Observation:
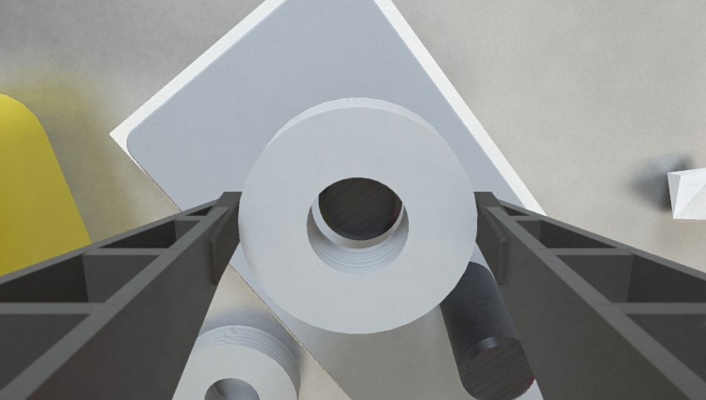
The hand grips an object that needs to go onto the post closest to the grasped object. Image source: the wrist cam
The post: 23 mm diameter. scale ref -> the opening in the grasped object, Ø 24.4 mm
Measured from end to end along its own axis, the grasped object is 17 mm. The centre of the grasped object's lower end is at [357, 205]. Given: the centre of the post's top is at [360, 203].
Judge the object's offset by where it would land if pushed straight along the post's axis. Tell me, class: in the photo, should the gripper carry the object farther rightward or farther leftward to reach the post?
It should carry it farther rightward.
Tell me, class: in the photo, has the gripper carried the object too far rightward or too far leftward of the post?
It has carried it too far leftward.
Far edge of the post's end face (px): [360, 236]
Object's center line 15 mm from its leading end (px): [357, 224]
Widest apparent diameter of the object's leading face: 214 px
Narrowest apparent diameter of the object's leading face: 204 px
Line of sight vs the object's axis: 17°
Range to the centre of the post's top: 16.6 cm
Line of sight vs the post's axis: 17°
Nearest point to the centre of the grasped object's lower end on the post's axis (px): [360, 206]
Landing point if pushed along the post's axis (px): [357, 202]
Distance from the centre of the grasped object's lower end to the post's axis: 0.8 mm
